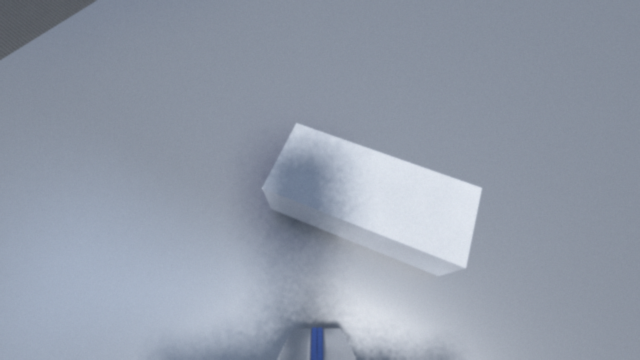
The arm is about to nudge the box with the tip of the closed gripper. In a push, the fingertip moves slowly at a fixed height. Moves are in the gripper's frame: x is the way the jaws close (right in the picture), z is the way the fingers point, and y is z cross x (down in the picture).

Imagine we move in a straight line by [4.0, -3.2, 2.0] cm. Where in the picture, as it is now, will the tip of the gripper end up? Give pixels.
[411, 236]

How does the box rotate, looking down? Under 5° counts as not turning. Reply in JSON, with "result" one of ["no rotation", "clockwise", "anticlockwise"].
{"result": "anticlockwise"}
